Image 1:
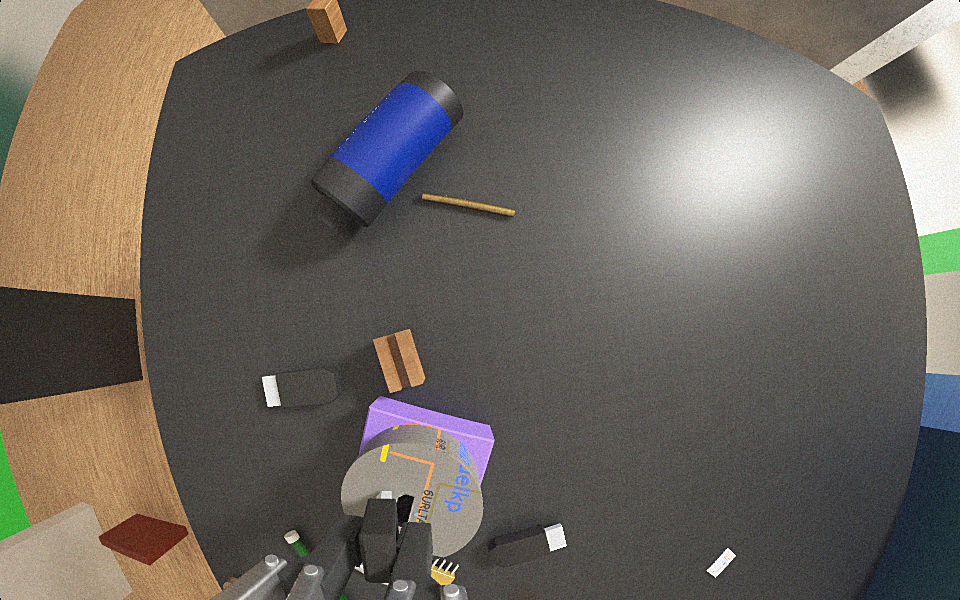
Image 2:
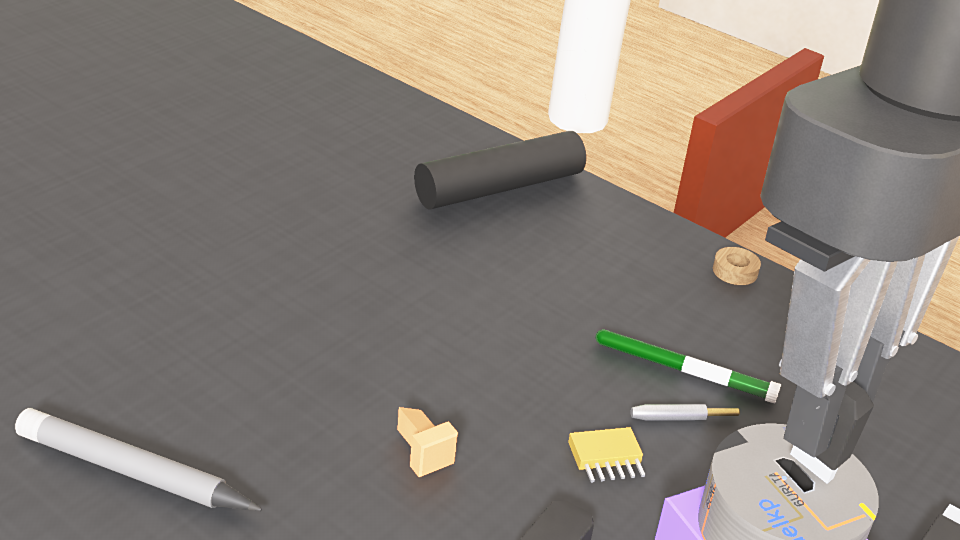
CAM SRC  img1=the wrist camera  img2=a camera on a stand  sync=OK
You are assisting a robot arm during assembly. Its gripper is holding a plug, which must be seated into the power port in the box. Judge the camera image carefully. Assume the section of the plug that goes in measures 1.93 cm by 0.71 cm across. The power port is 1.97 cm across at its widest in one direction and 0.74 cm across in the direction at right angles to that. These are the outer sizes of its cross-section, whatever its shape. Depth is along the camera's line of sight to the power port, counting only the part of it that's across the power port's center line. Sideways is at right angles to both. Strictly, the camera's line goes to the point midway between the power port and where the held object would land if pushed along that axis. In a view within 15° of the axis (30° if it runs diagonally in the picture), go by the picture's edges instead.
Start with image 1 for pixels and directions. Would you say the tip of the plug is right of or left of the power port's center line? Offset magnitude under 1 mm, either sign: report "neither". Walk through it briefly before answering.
Leading end at (385,508), power port at (402,510)
Gap along the axis ≈ 2.5 mm
Pushed straight in, it lands at (386,506)
Its miss has a component of 17.3 px left
Scale that way ≈ 2.11 px/mm
Offset = 17.3 / 2.11 = 8.2 mm
Answer: Left

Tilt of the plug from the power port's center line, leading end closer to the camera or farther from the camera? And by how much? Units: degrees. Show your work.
If it were straight, the plug would be seen about 33° from end-on
It's seen about 25° from end-on
Its rear end leans 33 - 25 = 8° closer to the camera, so its leading end points farther from the camera
Answer: Farther, 8 deg

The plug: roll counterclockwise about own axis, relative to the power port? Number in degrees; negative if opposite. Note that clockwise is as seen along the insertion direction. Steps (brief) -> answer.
Across its leading end, its midline runs from (377,508) to (392,508)
Matched to the power port, that would run from (377,506) to (392,510)
So it's rolled about 16° counterclockwise
Answer: 16
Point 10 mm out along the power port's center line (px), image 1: (399,521)
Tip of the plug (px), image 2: (813,464)
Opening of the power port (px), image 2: (796,474)
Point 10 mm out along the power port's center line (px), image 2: (802,456)
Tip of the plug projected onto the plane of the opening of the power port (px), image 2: (812,469)
